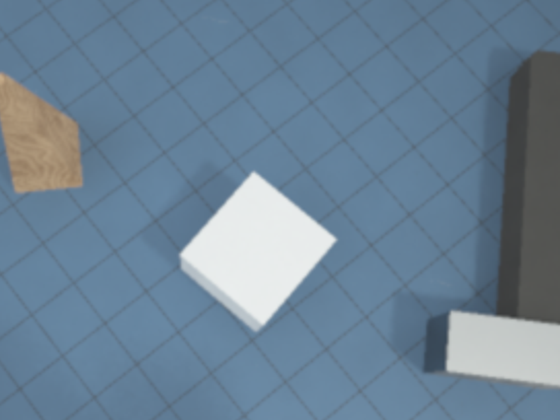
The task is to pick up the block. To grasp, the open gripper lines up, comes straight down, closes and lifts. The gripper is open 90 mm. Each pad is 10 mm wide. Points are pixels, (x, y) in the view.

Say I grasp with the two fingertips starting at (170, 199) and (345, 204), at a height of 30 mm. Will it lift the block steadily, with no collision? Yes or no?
No
